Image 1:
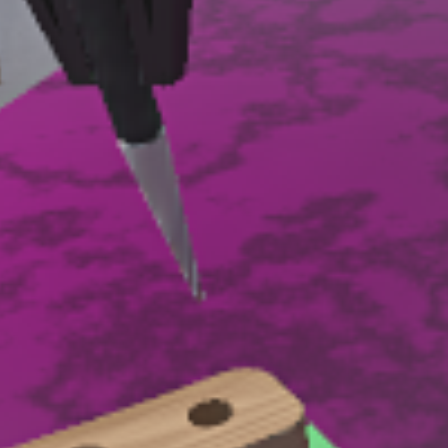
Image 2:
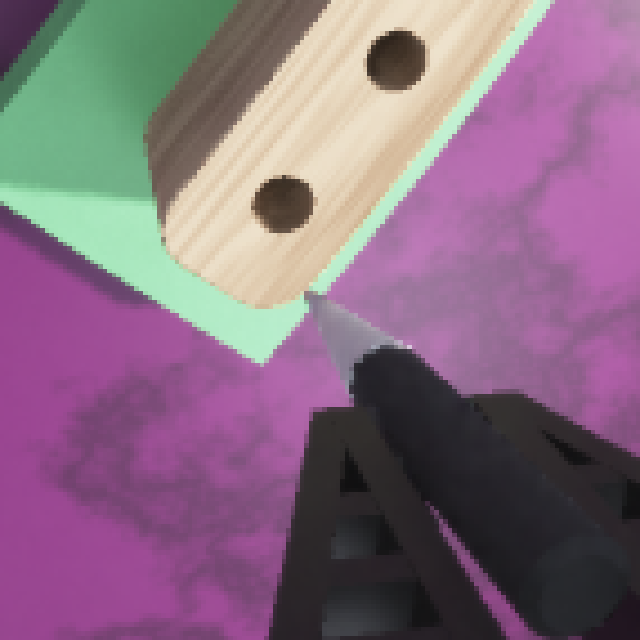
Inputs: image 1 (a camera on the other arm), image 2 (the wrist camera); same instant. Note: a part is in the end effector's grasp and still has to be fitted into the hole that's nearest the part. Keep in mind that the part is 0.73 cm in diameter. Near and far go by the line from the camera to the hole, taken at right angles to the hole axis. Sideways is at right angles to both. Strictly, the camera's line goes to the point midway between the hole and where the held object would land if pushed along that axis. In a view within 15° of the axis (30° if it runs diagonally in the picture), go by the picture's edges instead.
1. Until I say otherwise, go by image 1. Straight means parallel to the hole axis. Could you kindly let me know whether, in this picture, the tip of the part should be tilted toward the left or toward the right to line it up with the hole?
The tip should be tilted toward the left.
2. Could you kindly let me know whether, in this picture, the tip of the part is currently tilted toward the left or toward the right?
The tip is tilted toward the right.
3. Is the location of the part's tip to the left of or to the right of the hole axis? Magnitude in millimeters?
1.4 mm right
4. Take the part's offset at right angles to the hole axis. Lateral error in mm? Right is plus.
1.4 mm
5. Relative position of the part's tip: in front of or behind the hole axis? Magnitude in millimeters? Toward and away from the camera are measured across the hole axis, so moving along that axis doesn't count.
1.5 mm behind
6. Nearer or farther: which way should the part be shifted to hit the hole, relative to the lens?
Nearer
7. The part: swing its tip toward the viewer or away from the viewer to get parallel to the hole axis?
Toward
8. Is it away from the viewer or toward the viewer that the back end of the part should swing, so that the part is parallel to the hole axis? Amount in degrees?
9.5° away
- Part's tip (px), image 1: (200, 299)
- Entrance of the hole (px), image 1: (210, 413)
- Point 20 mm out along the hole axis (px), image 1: (194, 316)
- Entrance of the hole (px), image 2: (283, 204)
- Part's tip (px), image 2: (309, 295)
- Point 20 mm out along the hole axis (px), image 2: (310, 271)
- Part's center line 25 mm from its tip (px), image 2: (364, 356)
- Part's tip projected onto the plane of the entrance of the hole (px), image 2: (280, 219)
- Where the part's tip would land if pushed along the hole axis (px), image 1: (217, 407)
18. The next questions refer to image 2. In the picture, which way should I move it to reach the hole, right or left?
right
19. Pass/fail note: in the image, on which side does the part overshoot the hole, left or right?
Left
